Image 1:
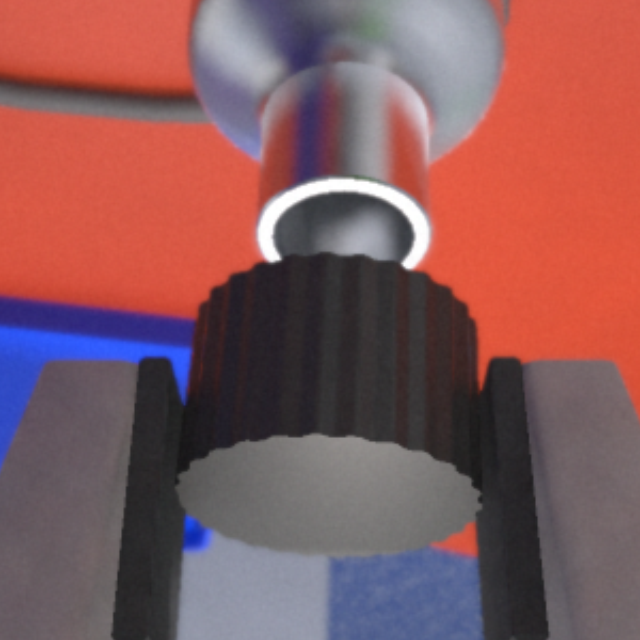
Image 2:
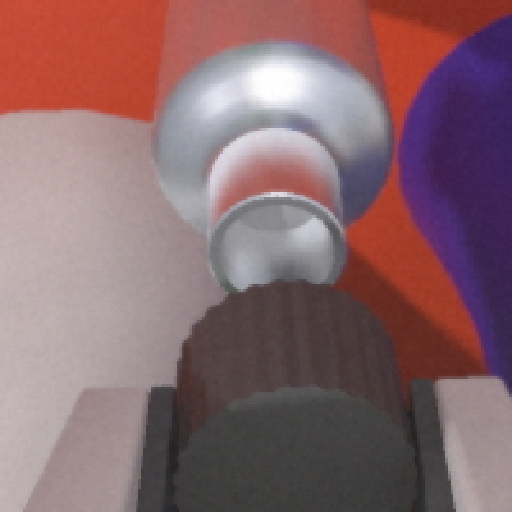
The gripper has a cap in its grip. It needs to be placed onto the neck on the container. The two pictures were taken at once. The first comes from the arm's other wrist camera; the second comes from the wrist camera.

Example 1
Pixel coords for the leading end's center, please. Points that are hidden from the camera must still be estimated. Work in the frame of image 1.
(335, 339)
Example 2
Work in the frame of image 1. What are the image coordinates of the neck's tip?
(343, 239)
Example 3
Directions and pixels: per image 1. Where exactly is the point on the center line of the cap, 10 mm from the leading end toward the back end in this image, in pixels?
(330, 457)
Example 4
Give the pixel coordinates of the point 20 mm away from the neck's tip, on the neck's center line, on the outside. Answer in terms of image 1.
(340, 446)
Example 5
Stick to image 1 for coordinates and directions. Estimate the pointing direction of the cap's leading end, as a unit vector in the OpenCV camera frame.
[0.04, -0.90, 0.43]
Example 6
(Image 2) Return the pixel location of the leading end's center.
(286, 371)
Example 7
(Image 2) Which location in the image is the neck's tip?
(277, 254)
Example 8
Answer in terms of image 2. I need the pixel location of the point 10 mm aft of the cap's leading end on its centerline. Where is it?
(293, 452)
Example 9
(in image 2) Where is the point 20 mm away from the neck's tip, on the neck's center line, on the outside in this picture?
(283, 395)
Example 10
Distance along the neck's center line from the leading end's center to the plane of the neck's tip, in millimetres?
13 mm
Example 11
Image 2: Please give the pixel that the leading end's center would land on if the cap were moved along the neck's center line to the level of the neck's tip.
(282, 284)
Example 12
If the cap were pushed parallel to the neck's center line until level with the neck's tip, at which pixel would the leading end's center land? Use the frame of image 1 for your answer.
(338, 208)
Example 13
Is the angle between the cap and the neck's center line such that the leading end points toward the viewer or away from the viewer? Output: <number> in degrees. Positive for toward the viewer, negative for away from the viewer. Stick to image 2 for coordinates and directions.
-1
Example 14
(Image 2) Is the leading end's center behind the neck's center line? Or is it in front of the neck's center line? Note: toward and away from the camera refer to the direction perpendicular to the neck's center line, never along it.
Behind
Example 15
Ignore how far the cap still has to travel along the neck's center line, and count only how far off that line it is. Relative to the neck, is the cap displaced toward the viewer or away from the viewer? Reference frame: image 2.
Away from the viewer
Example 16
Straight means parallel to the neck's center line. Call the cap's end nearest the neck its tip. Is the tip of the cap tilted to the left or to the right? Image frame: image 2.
The tip is tilted to the left.
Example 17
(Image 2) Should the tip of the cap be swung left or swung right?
It should be swung right.
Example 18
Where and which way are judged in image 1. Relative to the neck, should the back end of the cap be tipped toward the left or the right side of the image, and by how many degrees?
Toward the right side, 2 degrees
